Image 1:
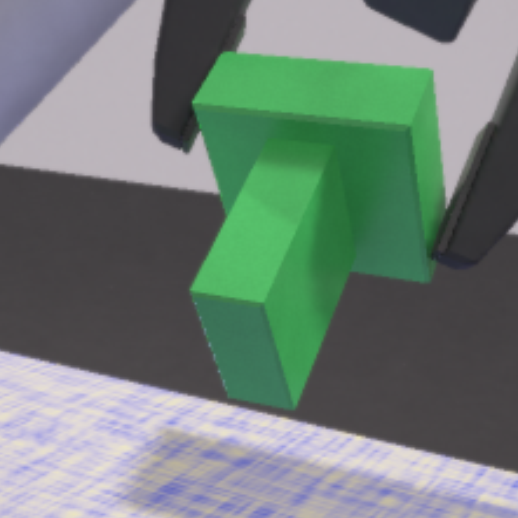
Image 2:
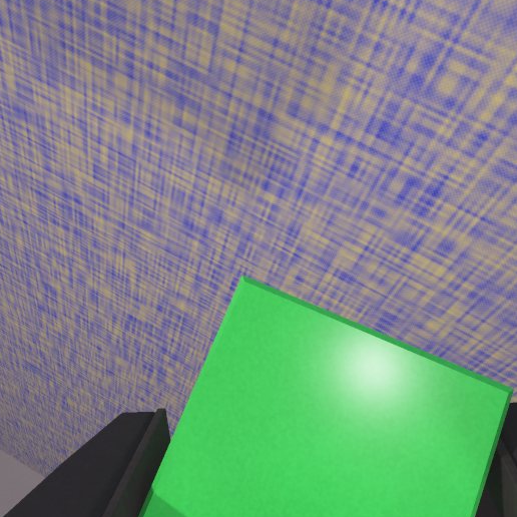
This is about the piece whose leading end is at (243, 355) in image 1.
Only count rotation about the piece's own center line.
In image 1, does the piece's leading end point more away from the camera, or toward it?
toward
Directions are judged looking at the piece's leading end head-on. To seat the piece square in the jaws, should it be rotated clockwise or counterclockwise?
clockwise
